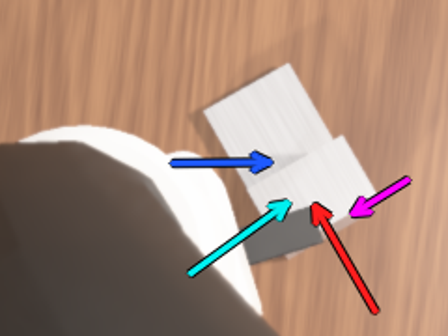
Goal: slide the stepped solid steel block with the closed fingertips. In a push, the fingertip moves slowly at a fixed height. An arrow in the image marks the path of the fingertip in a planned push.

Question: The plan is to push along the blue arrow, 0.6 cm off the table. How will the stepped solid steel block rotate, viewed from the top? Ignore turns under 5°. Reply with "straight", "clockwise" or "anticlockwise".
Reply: clockwise
